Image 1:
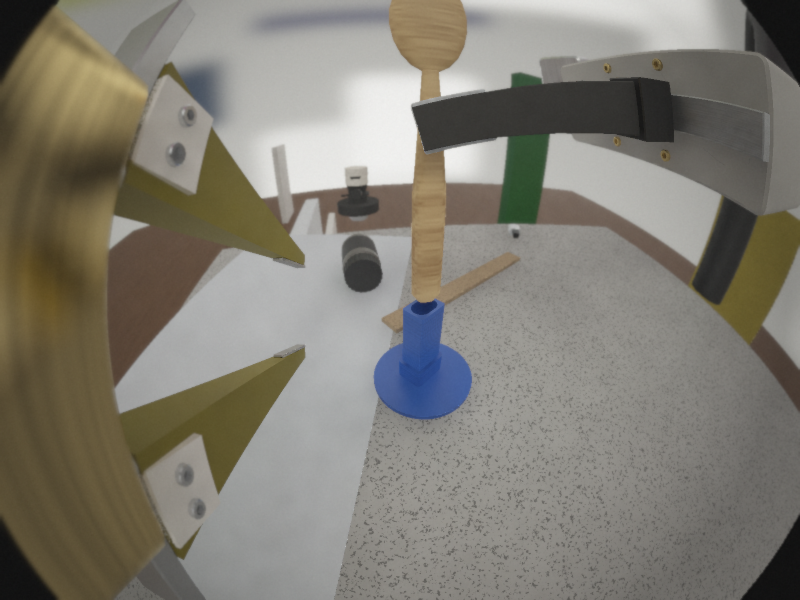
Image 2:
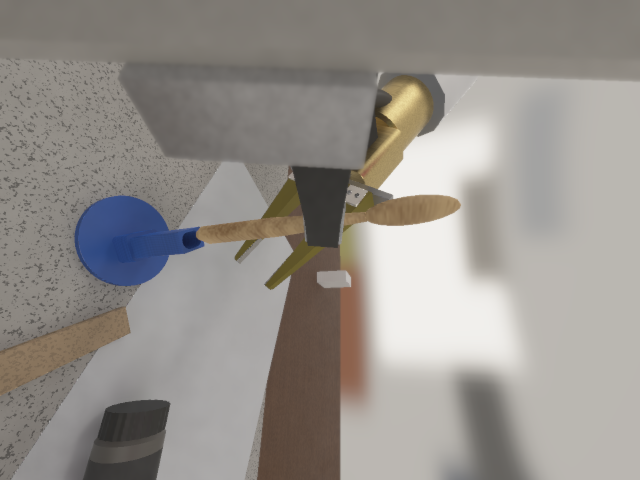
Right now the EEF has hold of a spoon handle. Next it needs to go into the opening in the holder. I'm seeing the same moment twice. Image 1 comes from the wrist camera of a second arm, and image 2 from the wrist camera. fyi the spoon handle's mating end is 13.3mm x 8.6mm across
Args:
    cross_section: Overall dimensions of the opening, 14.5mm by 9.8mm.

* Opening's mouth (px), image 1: [424, 306]
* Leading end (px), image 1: [425, 298]
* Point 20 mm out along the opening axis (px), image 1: [426, 270]
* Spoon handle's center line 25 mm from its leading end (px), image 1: [427, 250]
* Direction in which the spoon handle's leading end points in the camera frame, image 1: [0.02, 0.80, 0.60]
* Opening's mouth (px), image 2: [192, 239]
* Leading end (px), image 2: [200, 235]
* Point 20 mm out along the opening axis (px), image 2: [220, 236]
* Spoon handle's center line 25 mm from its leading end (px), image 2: [238, 231]
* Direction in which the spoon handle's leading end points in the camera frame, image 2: [-0.96, 0.09, 0.27]
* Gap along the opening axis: 6 mm
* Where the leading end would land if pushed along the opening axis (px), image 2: [193, 236]
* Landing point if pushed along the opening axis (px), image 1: [424, 308]
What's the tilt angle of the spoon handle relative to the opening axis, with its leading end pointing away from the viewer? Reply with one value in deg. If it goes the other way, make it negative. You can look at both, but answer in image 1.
1
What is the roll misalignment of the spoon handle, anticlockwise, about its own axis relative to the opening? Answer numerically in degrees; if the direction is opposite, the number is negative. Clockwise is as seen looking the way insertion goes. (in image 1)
-34
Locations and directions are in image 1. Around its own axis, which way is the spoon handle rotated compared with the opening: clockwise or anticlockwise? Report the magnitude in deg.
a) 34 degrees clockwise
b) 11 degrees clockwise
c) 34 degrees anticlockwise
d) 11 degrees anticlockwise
a
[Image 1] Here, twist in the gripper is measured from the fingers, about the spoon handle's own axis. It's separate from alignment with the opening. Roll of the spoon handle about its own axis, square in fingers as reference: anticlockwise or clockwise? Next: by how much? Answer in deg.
14 degrees anticlockwise
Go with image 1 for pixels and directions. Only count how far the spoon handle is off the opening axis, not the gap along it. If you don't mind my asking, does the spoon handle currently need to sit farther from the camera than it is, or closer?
farther
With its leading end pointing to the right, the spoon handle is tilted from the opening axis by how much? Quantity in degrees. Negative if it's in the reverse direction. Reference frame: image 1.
1
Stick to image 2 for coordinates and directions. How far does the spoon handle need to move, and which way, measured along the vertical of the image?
2 mm toward the bottom
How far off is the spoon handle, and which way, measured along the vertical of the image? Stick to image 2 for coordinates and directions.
2 mm toward the top
